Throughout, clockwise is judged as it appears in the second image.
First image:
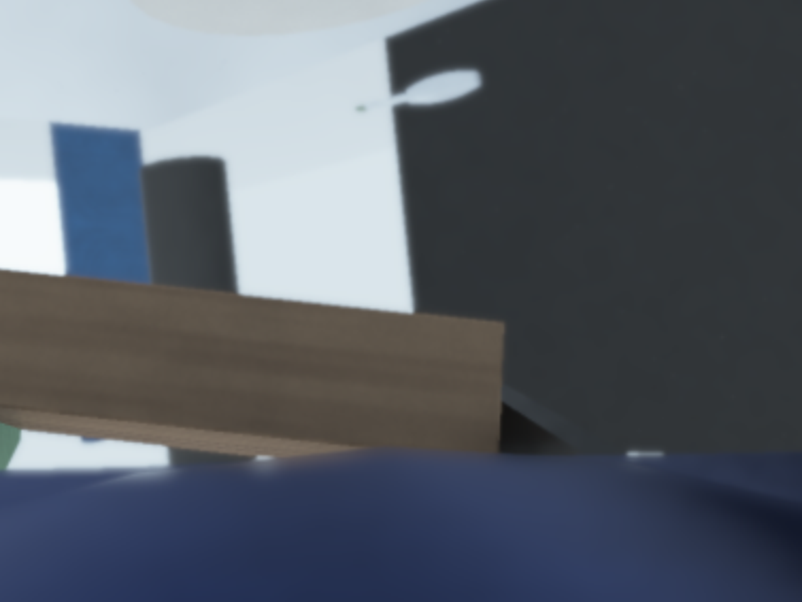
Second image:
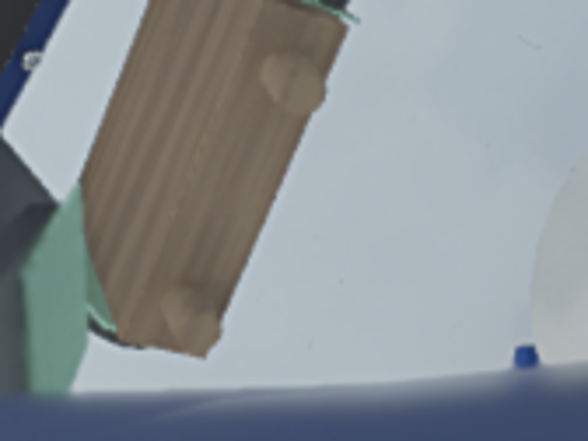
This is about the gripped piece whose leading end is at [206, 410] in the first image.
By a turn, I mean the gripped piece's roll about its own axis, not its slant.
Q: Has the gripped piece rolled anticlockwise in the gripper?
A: Yes

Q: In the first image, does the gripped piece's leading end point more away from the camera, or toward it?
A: Away
